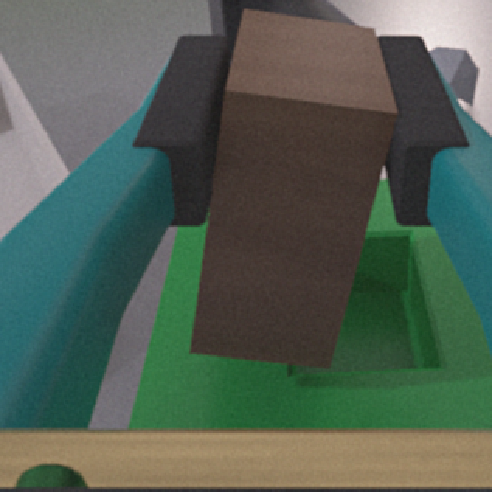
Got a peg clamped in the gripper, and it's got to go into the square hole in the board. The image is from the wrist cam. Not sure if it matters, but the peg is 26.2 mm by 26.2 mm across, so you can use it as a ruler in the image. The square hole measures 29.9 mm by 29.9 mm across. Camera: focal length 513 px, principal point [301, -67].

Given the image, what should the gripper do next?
Swing the peg's rear end 12 degrees to the left, pivoting on its leading end. Shift the peg 20.3 mm to the right and 5.8 mm away from the viewer. Then slide it straight in.

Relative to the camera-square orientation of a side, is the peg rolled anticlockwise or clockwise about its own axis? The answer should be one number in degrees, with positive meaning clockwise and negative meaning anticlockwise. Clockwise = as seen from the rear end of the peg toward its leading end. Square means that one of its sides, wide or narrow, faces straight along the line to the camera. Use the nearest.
-7

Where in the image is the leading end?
[264, 291]

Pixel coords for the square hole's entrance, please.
[358, 293]

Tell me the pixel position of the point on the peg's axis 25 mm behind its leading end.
[282, 199]

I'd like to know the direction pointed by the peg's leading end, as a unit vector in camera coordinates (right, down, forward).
[-0.16, 0.94, 0.31]

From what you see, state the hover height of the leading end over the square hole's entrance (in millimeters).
10.7 mm

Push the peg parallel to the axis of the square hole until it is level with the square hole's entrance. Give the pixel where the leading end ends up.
[268, 327]

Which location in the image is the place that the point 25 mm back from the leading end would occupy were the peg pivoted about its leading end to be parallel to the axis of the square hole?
[255, 199]

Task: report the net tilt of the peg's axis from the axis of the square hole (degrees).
12 degrees
